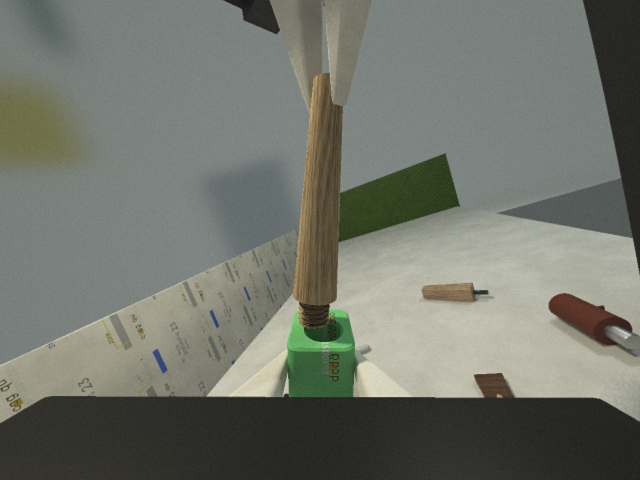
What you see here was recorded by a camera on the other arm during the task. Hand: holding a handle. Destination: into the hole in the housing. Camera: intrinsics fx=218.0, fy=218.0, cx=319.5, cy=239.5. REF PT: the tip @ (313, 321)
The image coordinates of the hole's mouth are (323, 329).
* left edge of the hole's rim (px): (306, 329)
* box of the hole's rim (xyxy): [306, 320, 340, 340]
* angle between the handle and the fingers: 8°
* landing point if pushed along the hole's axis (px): (313, 326)
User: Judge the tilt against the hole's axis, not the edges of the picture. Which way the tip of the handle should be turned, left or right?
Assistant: It should be turned to the right.
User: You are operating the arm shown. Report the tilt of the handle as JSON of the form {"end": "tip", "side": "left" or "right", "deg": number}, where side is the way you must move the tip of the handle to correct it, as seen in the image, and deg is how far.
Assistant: {"end": "tip", "side": "right", "deg": 4}
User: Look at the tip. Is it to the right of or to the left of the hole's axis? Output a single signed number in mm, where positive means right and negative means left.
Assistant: -5.2
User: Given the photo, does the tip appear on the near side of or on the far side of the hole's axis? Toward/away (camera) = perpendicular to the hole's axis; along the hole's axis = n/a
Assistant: far side
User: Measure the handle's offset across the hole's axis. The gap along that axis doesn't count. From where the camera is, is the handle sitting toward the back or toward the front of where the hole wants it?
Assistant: back
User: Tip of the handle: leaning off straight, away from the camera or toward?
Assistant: Toward
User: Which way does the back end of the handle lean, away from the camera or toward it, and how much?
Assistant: Away from the camera, 2 degrees.
